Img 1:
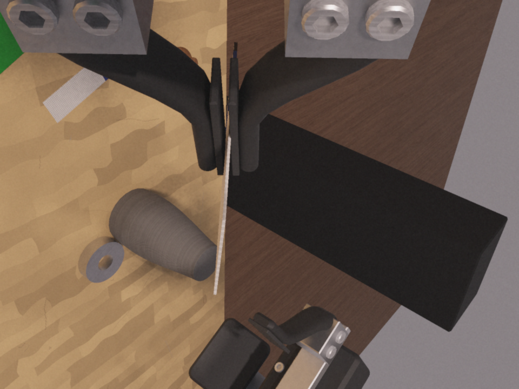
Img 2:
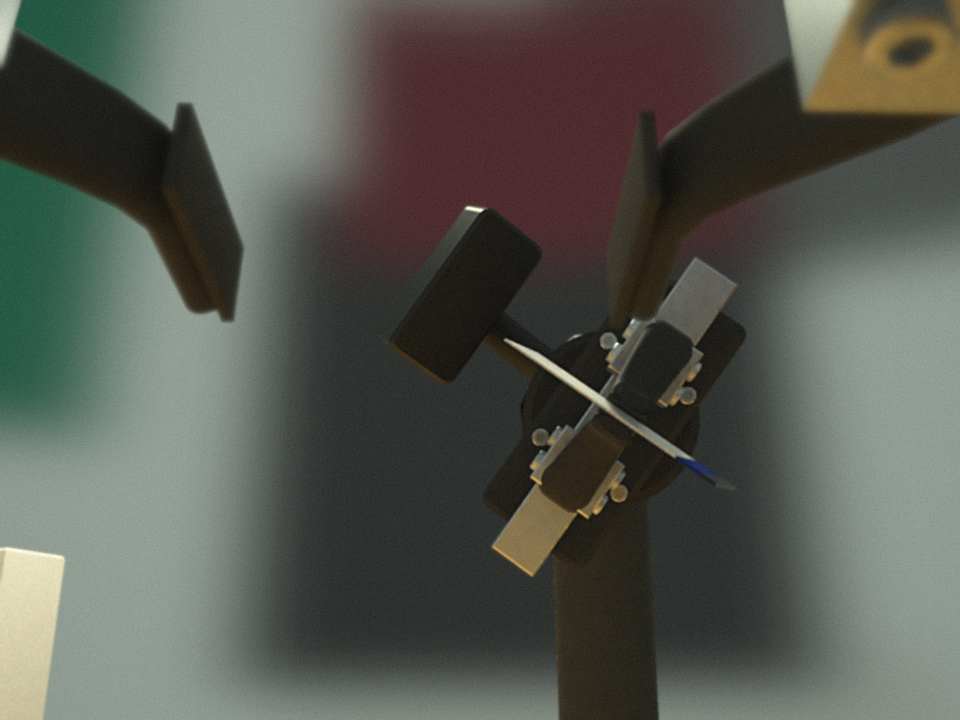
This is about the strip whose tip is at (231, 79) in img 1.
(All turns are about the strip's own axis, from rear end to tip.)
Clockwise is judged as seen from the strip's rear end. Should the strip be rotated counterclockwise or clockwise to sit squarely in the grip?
Counterclockwise
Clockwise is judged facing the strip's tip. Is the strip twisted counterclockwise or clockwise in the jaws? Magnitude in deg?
6° counterclockwise
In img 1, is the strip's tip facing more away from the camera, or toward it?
Away
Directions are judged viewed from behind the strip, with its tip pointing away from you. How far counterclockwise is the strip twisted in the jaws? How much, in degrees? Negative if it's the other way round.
-6
